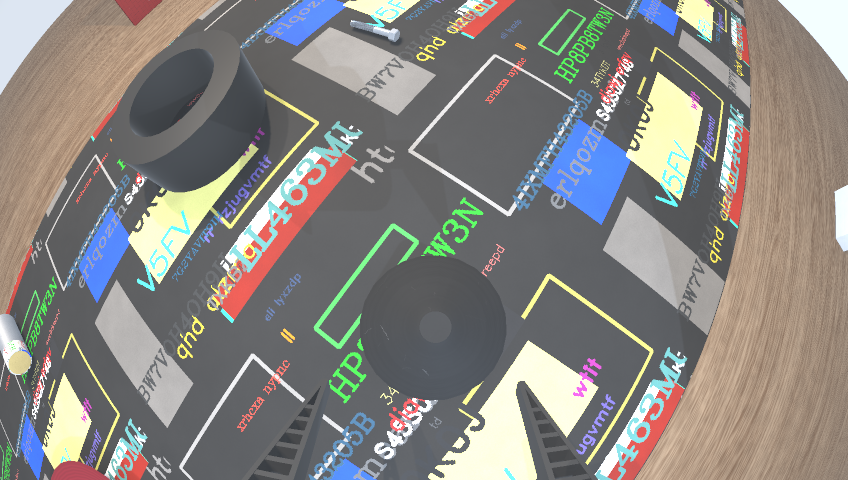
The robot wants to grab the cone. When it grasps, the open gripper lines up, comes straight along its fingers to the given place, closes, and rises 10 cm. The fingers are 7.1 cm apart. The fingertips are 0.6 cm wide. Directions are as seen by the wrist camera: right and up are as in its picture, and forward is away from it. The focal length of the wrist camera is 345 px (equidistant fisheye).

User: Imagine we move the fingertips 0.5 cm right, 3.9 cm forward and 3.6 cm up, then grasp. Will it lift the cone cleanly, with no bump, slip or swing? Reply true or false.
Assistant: false

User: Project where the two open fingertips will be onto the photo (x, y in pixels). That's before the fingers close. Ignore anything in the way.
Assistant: (359, 280) and (509, 282)

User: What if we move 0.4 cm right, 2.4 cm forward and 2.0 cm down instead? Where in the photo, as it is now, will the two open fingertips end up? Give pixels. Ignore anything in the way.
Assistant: (355, 403) and (509, 403)
